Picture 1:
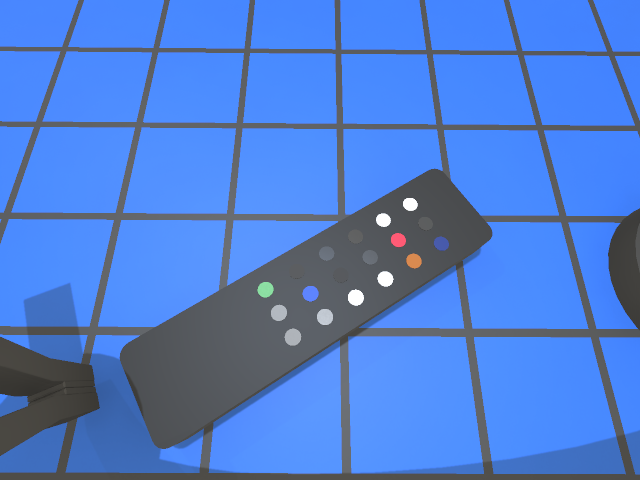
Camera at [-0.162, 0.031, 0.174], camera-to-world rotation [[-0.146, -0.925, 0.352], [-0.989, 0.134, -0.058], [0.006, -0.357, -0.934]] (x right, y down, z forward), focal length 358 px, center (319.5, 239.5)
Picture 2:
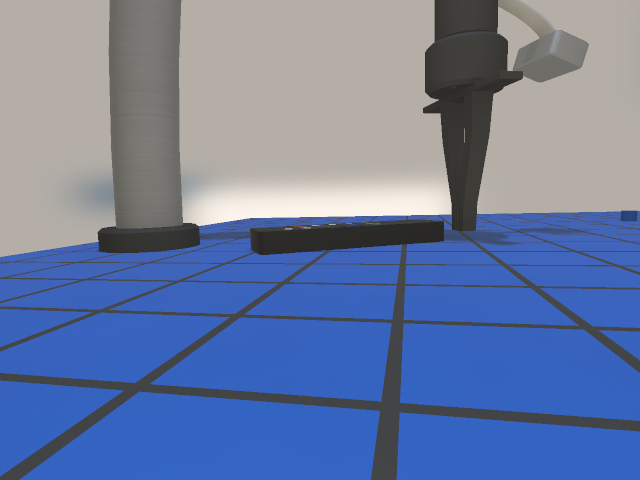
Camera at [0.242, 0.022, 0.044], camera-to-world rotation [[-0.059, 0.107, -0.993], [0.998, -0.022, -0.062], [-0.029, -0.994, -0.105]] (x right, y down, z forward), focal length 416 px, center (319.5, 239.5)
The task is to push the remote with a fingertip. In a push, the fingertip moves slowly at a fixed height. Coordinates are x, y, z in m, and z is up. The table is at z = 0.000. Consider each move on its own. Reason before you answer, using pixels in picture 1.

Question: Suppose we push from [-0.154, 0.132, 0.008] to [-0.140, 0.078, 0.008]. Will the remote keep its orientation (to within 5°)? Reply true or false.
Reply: Center of mass: [318, 293]
Path: [79, 393] to [206, 340]
The line of the push goes through the center of mass.
That leaves almost no lever to turn it.
Answer: true

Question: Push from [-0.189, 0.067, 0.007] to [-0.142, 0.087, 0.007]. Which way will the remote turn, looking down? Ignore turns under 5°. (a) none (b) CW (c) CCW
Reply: Center of mass: [318, 293]
Path: [240, 462] to [186, 348]
Looking along the push, its line passes 0.063 m left of the center of mass.
Pushing on the left turns it clockwise.
Answer: b

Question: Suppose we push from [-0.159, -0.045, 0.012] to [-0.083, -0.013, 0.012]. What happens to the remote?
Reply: Center of mass: [318, 293]
Path: [488, 342] to [381, 199]
Looking along the push, its line passes 0.052 m right of the center of mass.
Pushing on the right turns it counterclockwise.
Answer: It slides, and turns counterclockwise by about 30° (seen from above).
